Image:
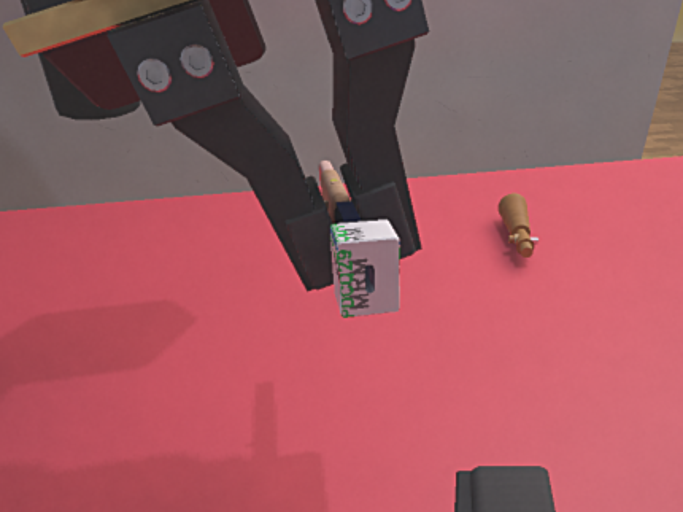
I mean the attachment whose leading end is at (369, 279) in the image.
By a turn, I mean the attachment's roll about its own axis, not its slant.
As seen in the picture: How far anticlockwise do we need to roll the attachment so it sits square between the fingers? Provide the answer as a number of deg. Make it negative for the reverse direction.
+16
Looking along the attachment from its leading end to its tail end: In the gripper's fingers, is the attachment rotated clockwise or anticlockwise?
clockwise
